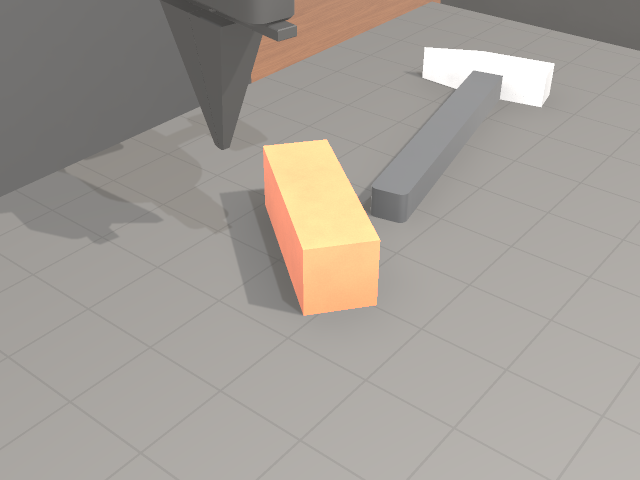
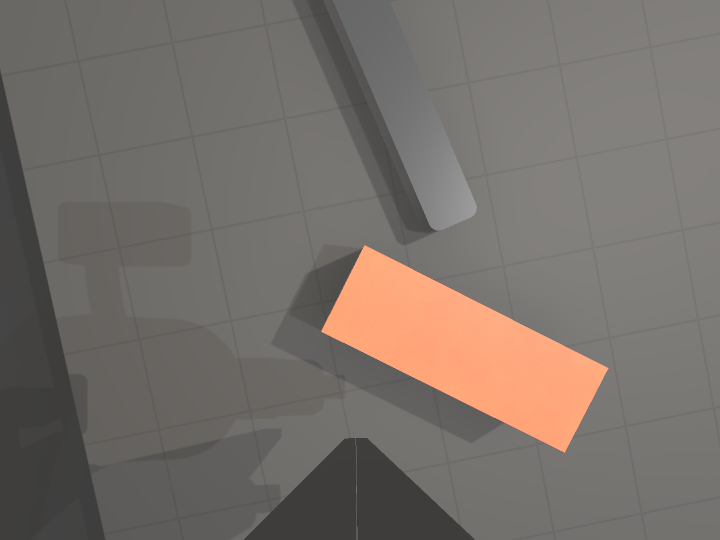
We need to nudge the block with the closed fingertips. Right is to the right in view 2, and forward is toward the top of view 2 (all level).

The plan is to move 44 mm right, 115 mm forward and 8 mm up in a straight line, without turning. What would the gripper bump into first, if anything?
Nothing
